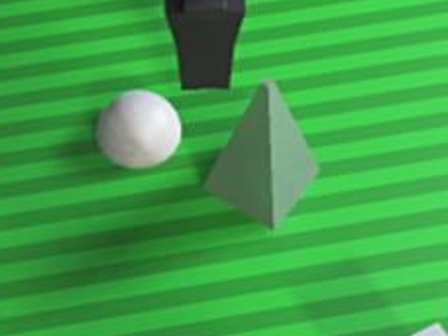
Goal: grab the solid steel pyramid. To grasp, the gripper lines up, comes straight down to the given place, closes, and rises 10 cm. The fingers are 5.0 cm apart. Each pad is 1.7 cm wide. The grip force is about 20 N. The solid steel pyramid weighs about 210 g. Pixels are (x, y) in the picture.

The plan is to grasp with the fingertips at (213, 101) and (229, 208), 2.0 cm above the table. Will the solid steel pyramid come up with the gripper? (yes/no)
no
